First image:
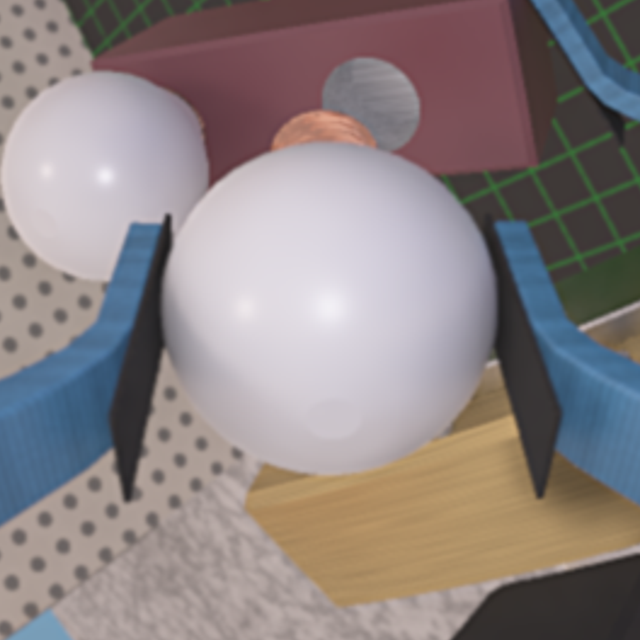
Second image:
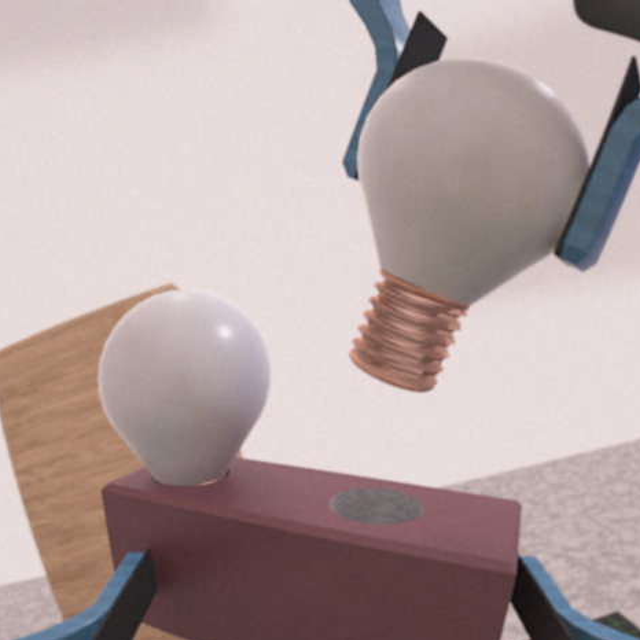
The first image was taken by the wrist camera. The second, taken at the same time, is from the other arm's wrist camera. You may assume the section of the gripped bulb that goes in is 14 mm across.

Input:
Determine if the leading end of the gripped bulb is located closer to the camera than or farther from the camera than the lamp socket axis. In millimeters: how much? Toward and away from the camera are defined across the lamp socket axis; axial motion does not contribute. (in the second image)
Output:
Farther, 0.7 mm

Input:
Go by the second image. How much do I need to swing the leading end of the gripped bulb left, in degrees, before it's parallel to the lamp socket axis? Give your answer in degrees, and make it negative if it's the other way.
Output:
-18

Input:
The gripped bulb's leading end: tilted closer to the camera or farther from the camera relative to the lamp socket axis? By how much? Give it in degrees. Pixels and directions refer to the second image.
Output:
Farther, 11°

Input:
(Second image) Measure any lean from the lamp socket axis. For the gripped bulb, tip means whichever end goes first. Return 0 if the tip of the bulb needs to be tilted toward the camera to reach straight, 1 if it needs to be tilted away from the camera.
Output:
0
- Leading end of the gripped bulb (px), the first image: (323, 158)
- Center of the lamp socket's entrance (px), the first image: (370, 106)
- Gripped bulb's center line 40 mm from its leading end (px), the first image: (331, 362)
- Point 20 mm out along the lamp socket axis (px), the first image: (322, 163)
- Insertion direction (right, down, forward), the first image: [0.35, -0.35, 0.87]
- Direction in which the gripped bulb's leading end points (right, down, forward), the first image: [-0.01, -0.37, 0.93]
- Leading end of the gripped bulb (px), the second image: (391, 371)
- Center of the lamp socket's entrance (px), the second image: (376, 504)
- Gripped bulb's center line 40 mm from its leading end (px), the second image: (493, 117)
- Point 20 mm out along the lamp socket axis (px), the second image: (384, 377)
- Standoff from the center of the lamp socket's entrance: 20.9 mm
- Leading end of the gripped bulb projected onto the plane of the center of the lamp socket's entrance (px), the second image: (383, 503)
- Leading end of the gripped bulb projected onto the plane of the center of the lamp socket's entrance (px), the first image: (373, 100)
